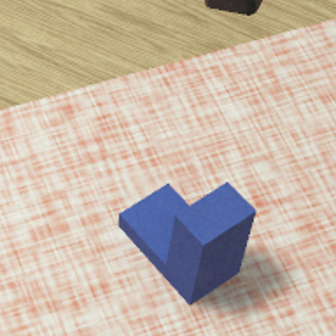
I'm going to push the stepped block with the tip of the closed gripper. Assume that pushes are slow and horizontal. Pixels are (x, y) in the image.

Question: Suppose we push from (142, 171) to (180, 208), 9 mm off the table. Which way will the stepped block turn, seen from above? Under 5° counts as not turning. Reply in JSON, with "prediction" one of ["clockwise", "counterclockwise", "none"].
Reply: {"prediction": "clockwise"}
